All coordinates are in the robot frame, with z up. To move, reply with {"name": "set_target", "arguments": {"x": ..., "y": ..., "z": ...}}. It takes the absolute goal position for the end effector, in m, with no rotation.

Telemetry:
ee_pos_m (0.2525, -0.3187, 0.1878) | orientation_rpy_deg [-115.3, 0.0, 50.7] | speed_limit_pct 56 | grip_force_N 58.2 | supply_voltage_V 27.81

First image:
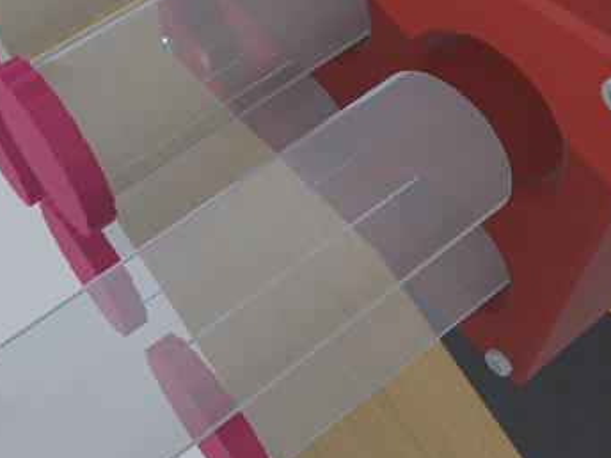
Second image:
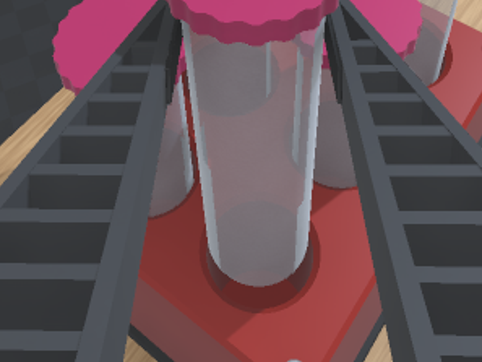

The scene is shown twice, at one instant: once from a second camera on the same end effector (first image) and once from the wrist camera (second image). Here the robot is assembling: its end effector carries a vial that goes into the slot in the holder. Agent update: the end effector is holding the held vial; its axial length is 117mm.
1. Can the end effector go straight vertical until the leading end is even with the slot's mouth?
{"name": "set_target", "arguments": {"x": 0.2525, "y": -0.3187, "z": 0.1811}}
